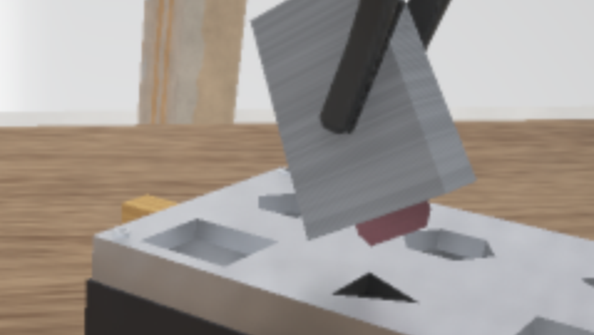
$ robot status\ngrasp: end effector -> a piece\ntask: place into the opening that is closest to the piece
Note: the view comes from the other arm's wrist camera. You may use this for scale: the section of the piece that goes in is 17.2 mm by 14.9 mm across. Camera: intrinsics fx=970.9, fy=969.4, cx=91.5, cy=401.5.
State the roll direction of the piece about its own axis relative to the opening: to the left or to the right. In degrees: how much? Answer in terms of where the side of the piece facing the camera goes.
Left, 1°
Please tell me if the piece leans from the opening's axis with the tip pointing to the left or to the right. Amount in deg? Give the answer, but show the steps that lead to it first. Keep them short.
Tip at [397, 236]
50 mm back along its center line: [331, 34]
If it were straight, that would be at [442, 14]
The difference has a component of 107.7 px to the left
At about 4.57 px/mm, that's 107.7 / 4.57 = 23.6 mm
Its top leans asin(23.6 / 50) = 28° that way, so its tip points to the right
Answer: Right, 28°
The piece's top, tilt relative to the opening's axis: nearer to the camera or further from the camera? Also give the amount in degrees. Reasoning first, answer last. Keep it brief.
If it were straight, the piece would be seen about 72° from end-on
It's seen about 87° from end-on
Its top leans 87 - 72 = 15° further from the camera, so its tip points nearer to the camera
Answer: Further, 15°
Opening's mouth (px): [373, 289]
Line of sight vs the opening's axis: 69°
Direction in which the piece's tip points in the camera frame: [0.34, 0.93, 0.11]
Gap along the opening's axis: 13.1 mm
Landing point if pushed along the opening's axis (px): [387, 287]
